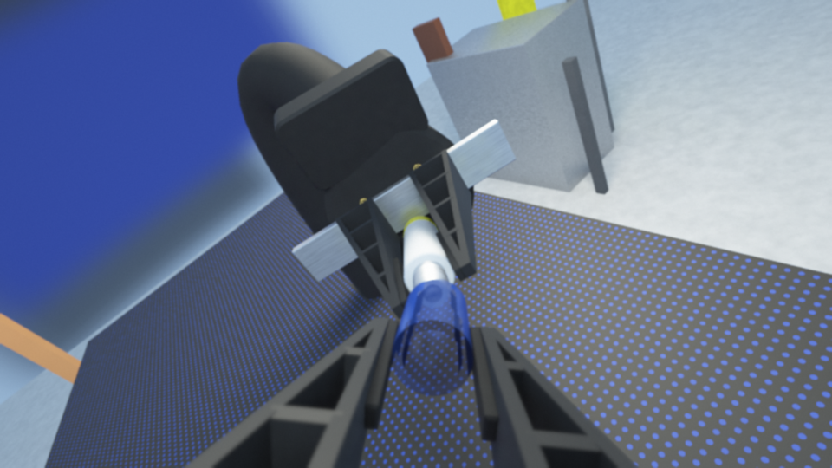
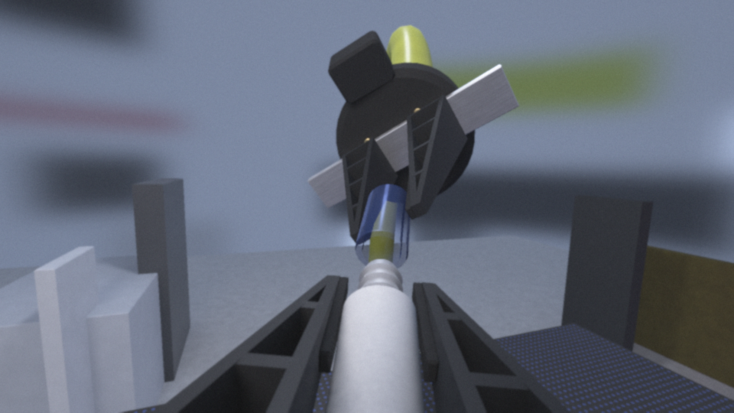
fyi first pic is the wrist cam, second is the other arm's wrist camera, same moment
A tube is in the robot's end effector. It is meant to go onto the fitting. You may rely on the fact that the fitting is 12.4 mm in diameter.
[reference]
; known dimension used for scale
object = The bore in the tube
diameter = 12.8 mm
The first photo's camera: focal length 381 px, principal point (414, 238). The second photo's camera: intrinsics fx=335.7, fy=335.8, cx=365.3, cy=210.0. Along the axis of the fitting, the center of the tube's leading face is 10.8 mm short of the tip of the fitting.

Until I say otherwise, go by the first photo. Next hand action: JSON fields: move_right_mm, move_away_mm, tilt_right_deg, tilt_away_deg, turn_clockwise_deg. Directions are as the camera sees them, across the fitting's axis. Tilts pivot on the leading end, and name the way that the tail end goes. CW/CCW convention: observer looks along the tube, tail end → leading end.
{"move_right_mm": -0.2, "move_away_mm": -0.1, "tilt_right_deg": 6, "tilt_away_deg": 4, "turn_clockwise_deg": 0}

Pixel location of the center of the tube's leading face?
(436, 307)

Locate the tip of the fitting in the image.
(432, 293)

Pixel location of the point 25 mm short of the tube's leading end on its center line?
(432, 347)

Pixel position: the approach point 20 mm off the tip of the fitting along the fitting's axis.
(438, 321)

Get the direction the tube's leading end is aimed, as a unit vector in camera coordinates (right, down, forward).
[0.09, -0.18, 0.98]

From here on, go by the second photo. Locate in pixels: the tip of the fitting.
(381, 272)

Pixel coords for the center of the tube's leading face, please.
(381, 251)

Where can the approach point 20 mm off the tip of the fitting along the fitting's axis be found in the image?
(382, 236)

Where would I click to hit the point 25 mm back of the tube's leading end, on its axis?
(388, 210)

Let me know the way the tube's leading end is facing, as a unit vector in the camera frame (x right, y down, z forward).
[-0.14, 0.54, -0.83]

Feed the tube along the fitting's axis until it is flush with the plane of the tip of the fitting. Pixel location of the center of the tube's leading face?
(380, 272)

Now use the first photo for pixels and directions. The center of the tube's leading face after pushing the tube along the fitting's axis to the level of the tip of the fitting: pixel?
(433, 293)

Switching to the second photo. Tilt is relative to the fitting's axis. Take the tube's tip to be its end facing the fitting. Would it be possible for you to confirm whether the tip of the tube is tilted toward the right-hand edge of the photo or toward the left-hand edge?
It is tilted toward the left-hand edge.
